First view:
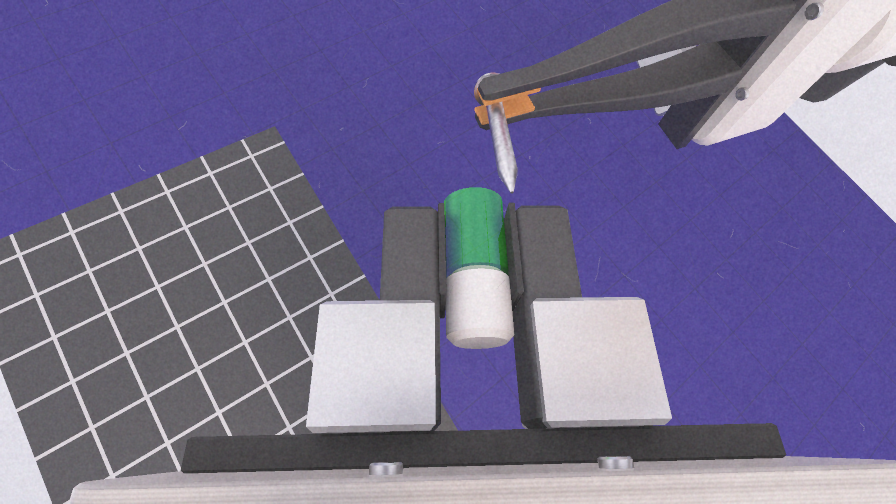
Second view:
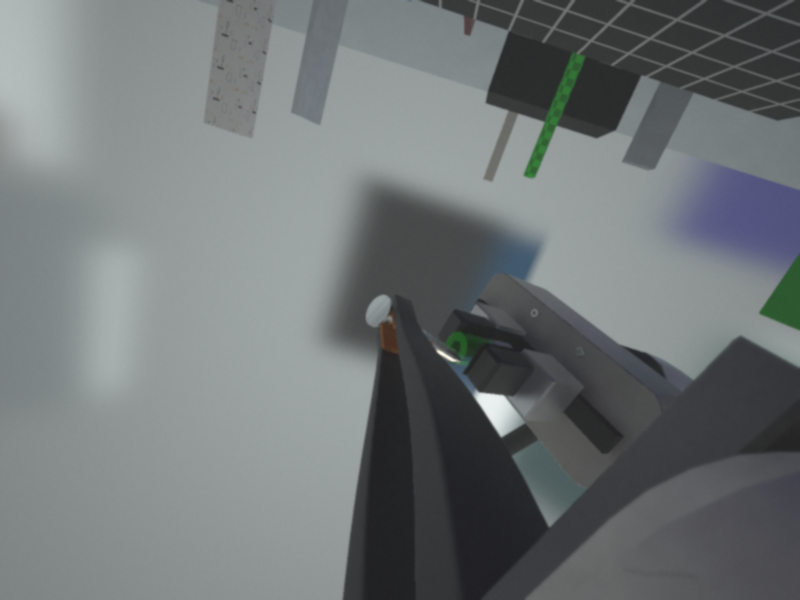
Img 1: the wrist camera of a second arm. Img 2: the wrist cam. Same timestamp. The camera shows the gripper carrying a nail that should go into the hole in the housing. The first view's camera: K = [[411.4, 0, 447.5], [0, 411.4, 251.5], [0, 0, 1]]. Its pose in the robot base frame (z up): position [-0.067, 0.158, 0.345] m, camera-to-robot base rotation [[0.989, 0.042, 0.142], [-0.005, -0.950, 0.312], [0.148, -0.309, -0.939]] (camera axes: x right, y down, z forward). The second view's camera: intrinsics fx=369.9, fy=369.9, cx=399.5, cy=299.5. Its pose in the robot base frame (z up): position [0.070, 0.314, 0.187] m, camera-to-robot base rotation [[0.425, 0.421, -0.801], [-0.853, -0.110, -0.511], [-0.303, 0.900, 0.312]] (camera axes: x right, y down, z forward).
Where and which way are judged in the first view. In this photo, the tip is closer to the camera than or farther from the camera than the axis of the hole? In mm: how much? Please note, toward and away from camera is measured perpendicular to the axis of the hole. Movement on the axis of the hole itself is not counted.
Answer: 1.5 mm farther

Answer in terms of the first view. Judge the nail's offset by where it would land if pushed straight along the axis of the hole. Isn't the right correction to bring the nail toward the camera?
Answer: Yes

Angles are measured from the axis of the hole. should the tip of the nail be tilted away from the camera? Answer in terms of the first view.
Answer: yes

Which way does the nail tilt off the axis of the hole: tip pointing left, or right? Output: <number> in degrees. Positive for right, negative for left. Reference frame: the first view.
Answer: 3

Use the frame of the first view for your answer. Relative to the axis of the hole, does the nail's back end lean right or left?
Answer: Left
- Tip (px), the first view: x=512, y=192
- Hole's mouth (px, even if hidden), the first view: x=472, y=203
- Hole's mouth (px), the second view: x=455, y=347
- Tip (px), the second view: x=461, y=361
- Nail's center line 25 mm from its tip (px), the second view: x=426, y=339
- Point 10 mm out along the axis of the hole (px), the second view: x=439, y=344
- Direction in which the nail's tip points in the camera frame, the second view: [0.65, 0.44, 0.62]
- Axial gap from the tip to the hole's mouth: 3.2 mm
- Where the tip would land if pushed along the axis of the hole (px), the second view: x=466, y=362
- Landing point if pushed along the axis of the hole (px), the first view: x=513, y=203

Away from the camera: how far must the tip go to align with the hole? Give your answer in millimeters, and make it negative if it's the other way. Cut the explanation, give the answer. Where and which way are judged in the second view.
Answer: 8.5

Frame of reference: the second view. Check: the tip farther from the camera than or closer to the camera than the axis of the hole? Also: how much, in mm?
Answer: 8.5 mm closer
